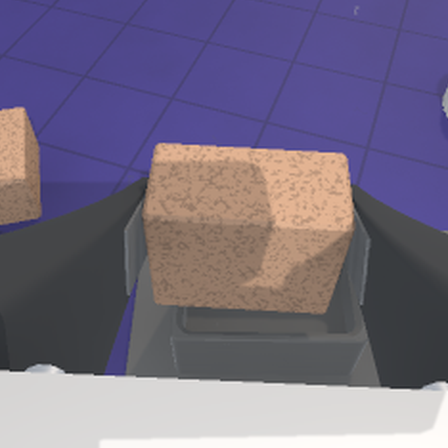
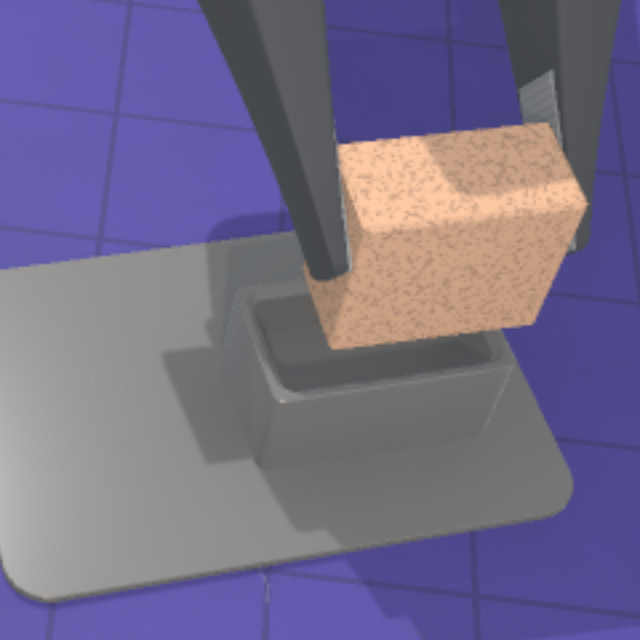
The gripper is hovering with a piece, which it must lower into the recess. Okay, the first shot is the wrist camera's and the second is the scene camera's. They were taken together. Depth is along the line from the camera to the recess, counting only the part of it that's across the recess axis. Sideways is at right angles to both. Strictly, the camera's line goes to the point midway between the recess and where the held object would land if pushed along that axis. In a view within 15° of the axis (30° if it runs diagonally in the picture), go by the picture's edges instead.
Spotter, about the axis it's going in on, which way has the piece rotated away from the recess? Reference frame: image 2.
Clockwise

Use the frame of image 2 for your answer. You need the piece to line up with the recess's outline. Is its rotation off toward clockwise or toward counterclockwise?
It's off toward clockwise.

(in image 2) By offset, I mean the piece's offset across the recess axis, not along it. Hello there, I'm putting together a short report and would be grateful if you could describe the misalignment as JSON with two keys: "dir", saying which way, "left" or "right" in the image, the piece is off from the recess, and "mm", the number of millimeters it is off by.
{"dir": "right", "mm": 6.2}

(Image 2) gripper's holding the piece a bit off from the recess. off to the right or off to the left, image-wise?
to the right

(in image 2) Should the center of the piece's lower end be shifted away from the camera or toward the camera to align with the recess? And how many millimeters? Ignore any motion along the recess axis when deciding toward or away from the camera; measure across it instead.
Toward, 4.1 mm

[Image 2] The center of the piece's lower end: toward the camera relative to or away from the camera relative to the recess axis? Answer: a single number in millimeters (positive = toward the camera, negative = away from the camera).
-4.1

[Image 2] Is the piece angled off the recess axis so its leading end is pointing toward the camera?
No
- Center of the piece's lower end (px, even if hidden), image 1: (241, 273)
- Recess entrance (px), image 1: (268, 287)
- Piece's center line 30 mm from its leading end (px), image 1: (248, 201)
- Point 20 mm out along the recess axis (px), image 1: (273, 248)
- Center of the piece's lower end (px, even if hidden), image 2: (417, 296)
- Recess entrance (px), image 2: (374, 326)
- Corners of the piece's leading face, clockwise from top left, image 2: (305, 270), (497, 247), (529, 323), (332, 348)
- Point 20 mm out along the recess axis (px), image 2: (395, 261)
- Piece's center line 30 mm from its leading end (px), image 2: (452, 196)
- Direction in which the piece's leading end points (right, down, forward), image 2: [-0.05, 0.56, 0.83]
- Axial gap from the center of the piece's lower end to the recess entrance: 7.7 mm
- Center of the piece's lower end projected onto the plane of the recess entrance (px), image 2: (408, 321)
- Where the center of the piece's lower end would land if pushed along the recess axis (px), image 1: (240, 287)
